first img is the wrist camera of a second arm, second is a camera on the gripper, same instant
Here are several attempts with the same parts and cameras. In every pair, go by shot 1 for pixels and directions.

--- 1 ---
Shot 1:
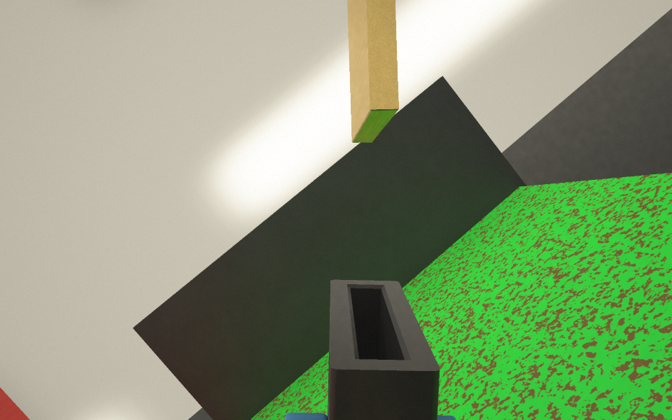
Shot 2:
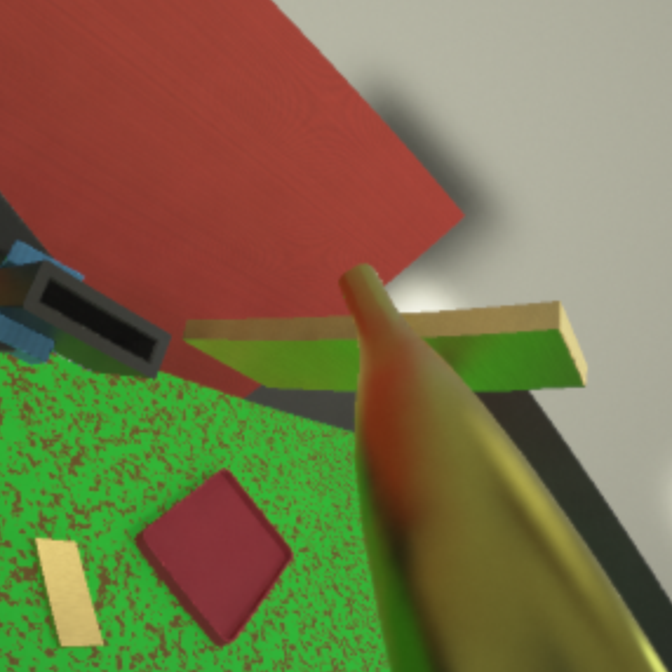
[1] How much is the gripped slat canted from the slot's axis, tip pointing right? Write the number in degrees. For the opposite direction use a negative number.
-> 4
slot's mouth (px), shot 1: (372, 314)

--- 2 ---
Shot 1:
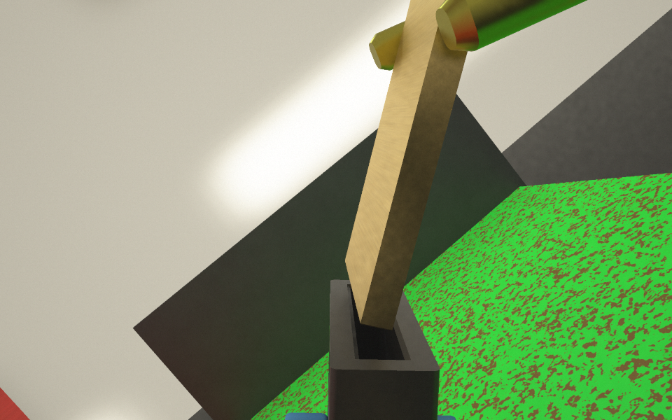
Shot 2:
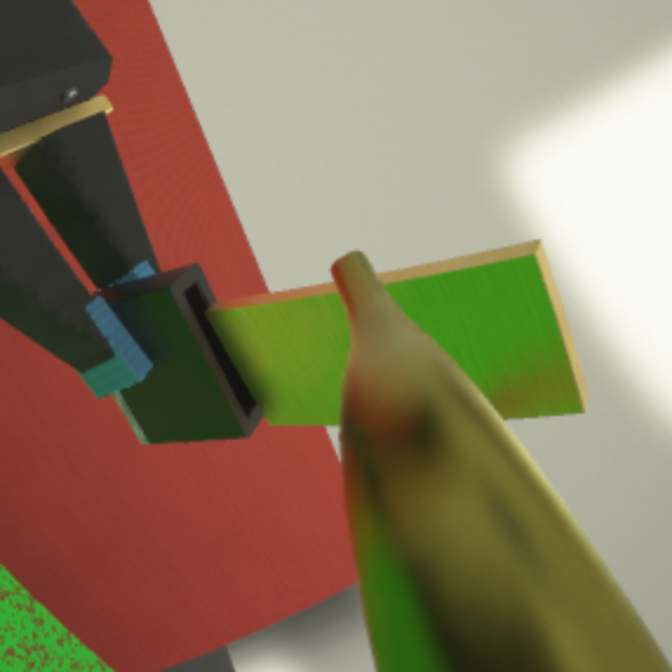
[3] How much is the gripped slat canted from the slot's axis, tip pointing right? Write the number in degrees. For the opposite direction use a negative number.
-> -12
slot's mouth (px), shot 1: (372, 314)
